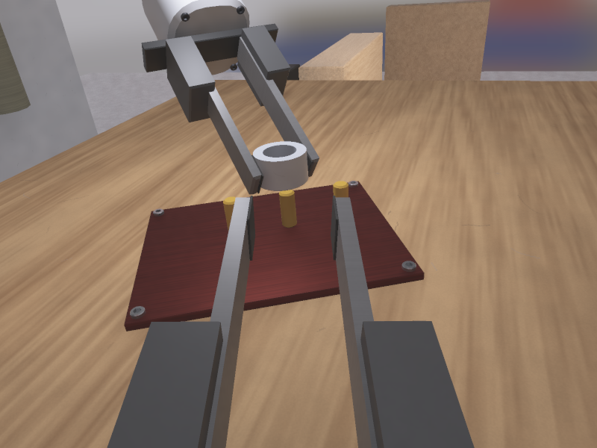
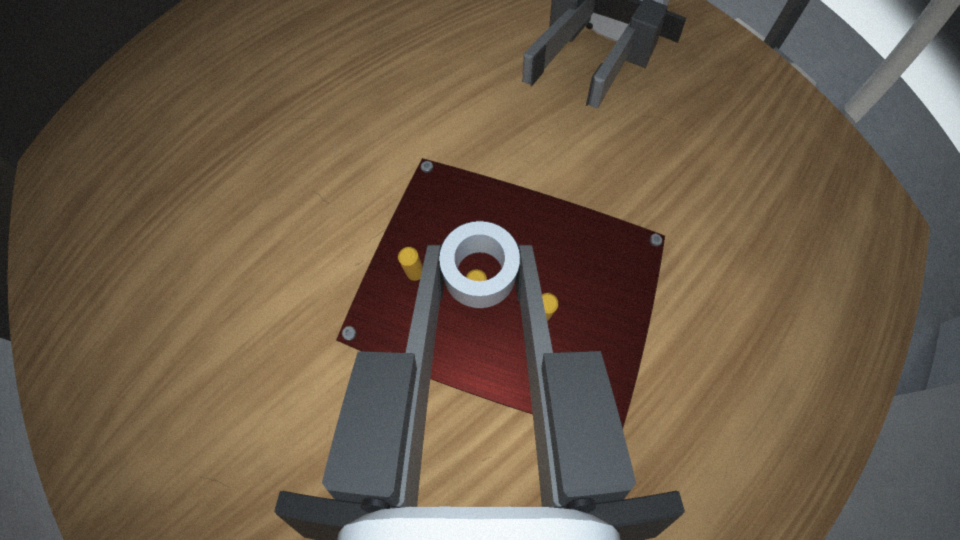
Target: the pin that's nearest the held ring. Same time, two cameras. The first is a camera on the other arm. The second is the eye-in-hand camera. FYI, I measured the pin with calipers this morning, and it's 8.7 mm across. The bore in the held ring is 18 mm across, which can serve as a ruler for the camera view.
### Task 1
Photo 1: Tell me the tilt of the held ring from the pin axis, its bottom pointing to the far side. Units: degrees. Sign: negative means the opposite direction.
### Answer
0
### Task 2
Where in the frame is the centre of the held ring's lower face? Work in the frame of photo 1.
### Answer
(282, 179)
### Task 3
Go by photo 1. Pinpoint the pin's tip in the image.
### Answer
(286, 191)
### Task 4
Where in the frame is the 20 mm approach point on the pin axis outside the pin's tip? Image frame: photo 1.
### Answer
(283, 157)
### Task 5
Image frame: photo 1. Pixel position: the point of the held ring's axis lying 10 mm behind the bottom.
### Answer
(280, 162)
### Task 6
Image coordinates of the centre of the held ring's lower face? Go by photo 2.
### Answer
(479, 273)
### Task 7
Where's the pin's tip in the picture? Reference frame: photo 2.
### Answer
(476, 278)
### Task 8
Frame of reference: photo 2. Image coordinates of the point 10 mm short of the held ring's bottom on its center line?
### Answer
(479, 264)
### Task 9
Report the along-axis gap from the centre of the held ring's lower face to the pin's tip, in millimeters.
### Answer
7.4
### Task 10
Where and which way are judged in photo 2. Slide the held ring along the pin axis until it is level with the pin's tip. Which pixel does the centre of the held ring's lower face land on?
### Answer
(479, 279)
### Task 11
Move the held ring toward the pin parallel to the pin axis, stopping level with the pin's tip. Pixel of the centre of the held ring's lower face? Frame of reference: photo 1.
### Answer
(283, 191)
